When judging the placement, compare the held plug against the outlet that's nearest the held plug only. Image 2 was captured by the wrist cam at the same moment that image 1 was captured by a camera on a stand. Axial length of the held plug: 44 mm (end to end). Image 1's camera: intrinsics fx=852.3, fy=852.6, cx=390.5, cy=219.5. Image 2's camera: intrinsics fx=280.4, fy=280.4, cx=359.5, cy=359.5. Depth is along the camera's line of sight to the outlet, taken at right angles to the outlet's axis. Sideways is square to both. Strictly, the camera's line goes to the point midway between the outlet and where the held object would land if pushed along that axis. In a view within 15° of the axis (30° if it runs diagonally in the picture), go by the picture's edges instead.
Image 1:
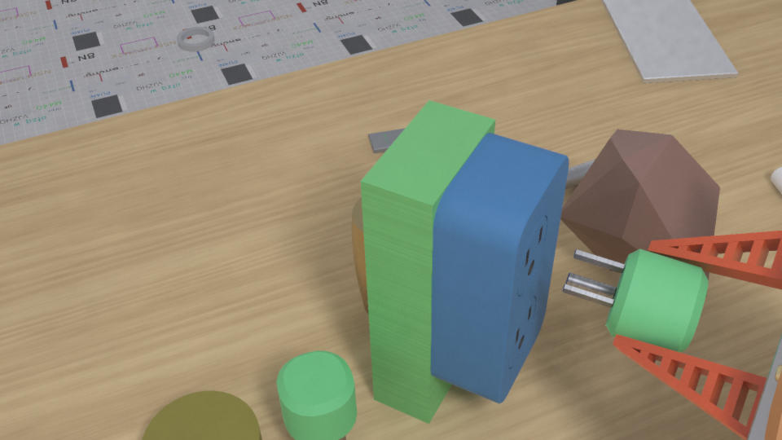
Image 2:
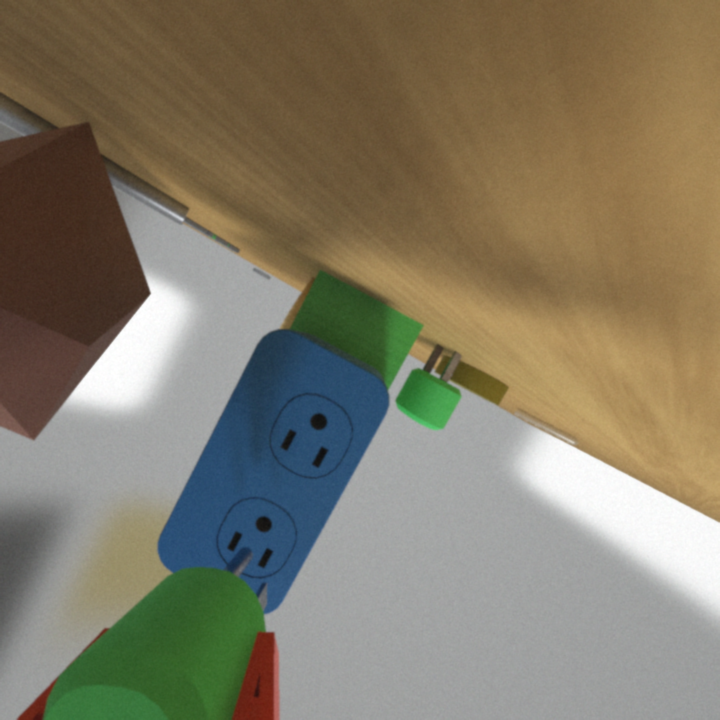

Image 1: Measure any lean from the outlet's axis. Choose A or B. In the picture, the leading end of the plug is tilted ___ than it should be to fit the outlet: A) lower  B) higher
A
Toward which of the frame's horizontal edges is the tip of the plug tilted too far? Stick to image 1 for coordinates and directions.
Toward the bottom edge
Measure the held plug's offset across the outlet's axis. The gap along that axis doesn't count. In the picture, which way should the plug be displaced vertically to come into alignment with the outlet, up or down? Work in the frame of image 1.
Up
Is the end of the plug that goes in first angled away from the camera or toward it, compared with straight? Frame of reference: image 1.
toward
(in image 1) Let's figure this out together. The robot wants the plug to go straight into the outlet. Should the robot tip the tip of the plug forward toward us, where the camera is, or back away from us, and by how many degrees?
Back away from us, 7.4 degrees.
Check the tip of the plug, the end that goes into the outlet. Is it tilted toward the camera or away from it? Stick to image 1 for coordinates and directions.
Toward the camera
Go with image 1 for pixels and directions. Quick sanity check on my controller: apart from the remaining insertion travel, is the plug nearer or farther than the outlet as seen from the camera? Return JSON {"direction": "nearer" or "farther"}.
{"direction": "nearer"}
